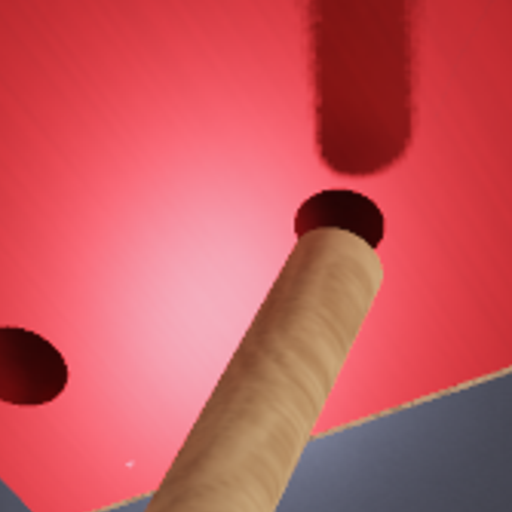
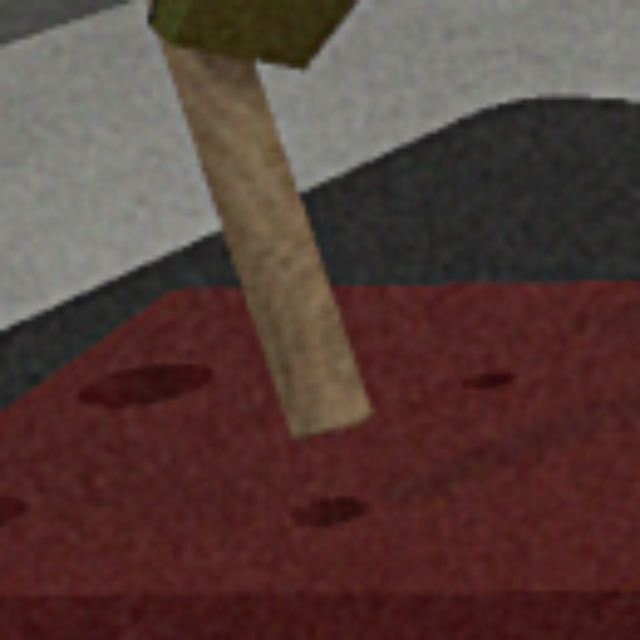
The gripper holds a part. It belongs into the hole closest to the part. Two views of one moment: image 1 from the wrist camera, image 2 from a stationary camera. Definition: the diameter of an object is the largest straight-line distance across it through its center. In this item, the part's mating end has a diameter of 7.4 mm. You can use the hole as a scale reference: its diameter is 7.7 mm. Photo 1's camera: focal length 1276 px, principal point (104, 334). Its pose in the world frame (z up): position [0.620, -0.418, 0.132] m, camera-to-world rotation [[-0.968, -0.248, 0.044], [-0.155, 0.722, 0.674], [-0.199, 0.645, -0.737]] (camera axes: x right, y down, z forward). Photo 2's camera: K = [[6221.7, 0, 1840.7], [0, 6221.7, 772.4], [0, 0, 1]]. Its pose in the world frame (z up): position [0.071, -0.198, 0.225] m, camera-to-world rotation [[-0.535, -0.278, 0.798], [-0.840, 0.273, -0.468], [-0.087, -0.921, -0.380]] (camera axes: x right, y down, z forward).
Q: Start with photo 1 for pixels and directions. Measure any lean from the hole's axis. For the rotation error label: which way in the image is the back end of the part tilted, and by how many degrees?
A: Left, 14°

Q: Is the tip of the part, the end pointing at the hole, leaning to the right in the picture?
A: Yes

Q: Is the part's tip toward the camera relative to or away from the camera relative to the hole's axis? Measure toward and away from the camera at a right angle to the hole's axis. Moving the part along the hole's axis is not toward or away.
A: toward

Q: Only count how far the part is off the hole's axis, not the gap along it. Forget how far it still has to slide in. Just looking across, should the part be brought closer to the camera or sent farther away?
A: farther away

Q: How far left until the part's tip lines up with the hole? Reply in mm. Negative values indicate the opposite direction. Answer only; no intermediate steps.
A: 0

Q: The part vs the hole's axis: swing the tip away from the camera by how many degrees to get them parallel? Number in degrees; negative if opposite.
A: 2

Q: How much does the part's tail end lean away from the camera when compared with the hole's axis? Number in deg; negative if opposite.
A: 2

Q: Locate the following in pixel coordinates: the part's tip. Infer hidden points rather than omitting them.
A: (338, 262)

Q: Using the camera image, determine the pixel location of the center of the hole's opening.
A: (339, 226)

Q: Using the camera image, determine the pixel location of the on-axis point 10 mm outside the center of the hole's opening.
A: (331, 299)

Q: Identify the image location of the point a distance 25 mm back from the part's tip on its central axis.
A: (225, 482)

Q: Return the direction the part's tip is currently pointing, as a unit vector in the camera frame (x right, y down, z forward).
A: [0.42, -0.62, 0.66]

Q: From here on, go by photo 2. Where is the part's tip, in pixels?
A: (333, 429)

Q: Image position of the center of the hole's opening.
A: (329, 512)

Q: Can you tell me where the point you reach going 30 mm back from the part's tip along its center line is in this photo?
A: (228, 114)

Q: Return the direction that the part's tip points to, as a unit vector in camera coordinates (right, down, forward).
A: [0.26, 0.94, 0.22]

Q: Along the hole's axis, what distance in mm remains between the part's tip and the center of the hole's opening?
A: 8 mm

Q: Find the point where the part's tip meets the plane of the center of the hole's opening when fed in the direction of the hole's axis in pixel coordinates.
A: (348, 506)

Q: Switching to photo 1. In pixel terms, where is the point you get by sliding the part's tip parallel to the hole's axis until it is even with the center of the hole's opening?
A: (344, 208)
